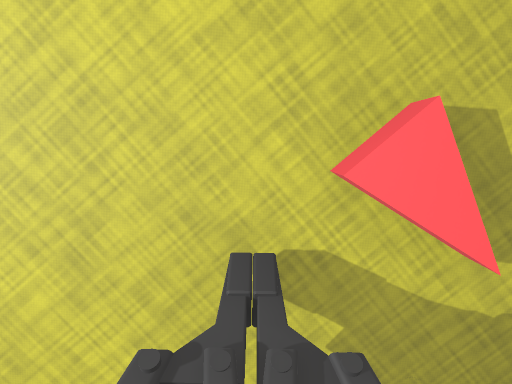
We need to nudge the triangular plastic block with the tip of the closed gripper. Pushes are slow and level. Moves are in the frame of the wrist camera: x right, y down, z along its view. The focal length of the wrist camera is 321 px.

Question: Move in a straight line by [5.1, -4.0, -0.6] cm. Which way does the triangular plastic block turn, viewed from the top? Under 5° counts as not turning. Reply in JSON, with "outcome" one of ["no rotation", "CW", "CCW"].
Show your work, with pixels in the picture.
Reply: The push goes from [252, 269] to [422, 141].
In the picture, it goes mostly right.
The center of mass is at [414, 181].
The push's line passes above the center of mass.
Pushing right, above the center of mass, turns it clockwise.
Answer: {"outcome": "CW"}
